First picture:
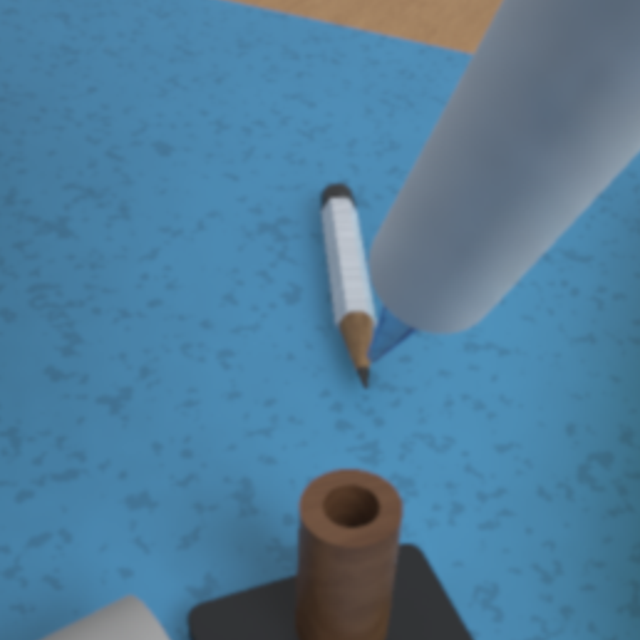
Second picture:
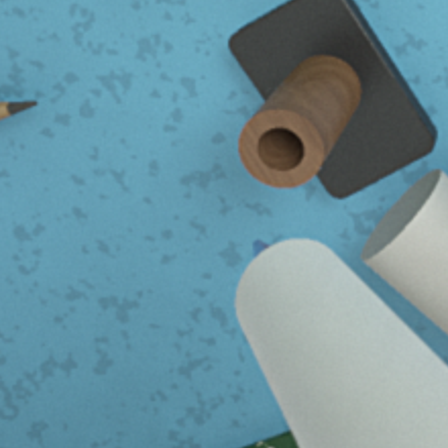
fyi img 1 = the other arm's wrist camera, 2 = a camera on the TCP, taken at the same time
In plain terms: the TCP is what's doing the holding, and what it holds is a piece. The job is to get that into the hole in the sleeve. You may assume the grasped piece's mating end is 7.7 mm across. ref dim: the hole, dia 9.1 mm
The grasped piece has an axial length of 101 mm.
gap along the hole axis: 37.2 mm
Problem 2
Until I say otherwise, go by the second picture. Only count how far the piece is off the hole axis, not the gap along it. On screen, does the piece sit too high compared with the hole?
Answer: Yes
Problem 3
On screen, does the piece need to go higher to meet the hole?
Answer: No
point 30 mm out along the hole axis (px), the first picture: (363, 358)
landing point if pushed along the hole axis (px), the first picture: (355, 548)
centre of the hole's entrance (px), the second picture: (280, 149)
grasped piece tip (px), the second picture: (257, 244)
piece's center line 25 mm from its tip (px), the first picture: (432, 273)
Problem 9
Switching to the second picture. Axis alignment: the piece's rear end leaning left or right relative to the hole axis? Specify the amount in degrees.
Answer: 29 degrees right
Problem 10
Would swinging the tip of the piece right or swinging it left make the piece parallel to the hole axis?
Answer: right
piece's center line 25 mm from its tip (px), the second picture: (291, 292)
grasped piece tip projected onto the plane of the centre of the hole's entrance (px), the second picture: (323, 141)
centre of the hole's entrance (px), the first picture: (351, 506)
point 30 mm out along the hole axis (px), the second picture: (221, 230)
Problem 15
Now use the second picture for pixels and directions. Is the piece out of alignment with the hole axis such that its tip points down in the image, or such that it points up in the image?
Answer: down
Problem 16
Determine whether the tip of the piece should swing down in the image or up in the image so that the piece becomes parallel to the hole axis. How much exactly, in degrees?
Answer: 14 degrees up
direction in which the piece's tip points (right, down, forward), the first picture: [-0.27, 0.31, 0.91]
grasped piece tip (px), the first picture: (373, 356)
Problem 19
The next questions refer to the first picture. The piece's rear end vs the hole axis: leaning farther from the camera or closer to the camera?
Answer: closer
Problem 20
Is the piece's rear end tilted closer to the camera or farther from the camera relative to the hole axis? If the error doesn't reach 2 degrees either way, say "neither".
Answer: closer
